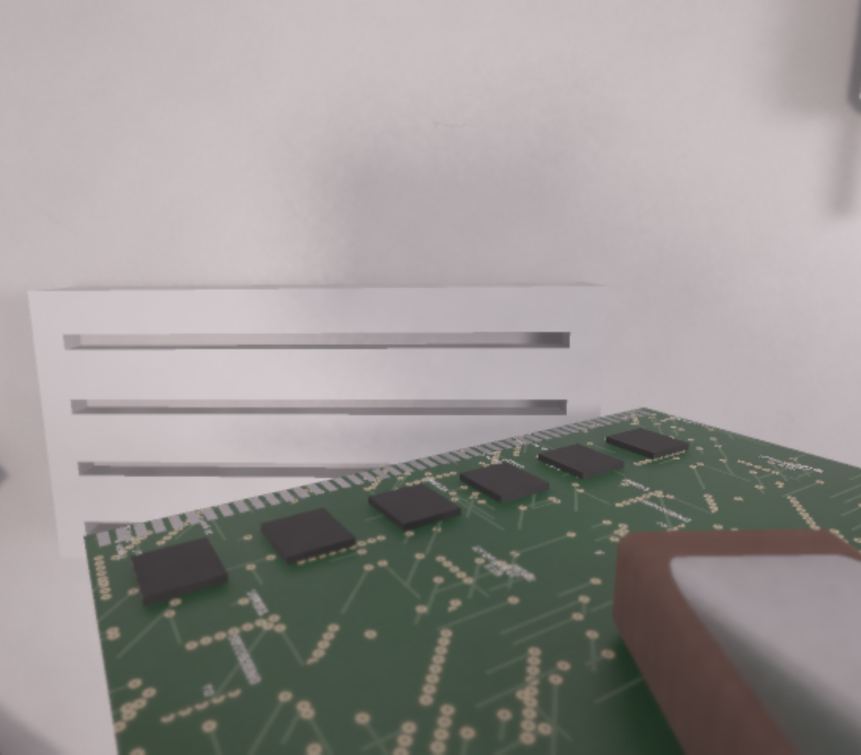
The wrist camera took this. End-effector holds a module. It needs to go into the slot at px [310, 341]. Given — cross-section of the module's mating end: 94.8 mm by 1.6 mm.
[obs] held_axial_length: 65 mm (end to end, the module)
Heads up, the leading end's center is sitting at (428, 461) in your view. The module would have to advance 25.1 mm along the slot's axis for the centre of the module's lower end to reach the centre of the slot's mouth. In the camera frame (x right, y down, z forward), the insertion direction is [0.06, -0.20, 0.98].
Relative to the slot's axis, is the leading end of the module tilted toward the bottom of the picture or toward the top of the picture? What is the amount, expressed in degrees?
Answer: up, 1 degree
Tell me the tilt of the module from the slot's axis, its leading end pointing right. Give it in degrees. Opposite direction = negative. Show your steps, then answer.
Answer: Leading end at (428, 461)
30 mm back along its center line: (575, 544)
If it were straight, that would be at (432, 555)
The difference has a component of 149.6 px right
At about 9.41 px/mm, that's 149.6 / 9.41 = 15.9 mm
Its back end leans asin(15.9 / 30) = 32° that way, so its leading end points left
So: -32
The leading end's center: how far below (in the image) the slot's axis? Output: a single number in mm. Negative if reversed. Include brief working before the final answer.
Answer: Leading end at (428, 461), slot at (310, 341)
Gap along the axis ≈ 25.1 mm
Pushed straight in, it lands at (427, 418)
Its miss has a component of 75.7 px toward the bottom of the picture
Scale that way ≈ 5.16 px/mm
Offset = 75.7 / 5.16 = 14.7 mm
So: 14.7
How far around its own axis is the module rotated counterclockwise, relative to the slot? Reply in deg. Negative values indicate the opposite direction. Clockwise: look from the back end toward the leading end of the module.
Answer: 1
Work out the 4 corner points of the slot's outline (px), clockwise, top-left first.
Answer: (68, 334), (564, 331), (563, 348), (70, 349)
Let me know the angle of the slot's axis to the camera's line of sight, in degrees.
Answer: 13 degrees
